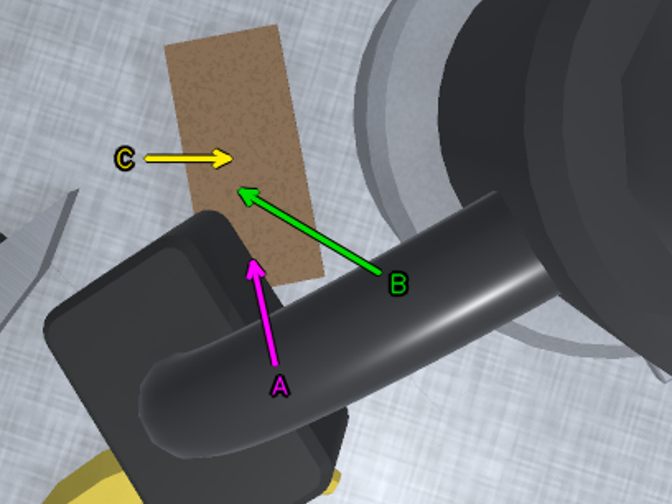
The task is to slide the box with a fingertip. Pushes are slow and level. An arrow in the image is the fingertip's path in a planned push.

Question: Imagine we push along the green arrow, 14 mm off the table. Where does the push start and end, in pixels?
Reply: From [378, 272] to [241, 191]

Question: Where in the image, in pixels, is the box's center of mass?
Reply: [244, 158]

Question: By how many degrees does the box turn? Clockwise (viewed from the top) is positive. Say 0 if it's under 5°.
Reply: 29
